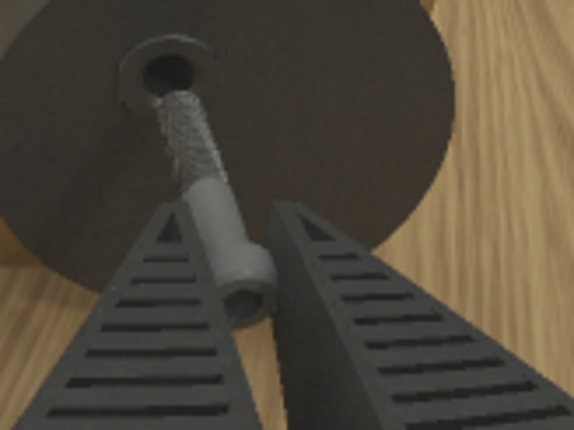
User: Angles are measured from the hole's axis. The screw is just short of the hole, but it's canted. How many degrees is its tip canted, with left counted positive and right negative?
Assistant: +5°
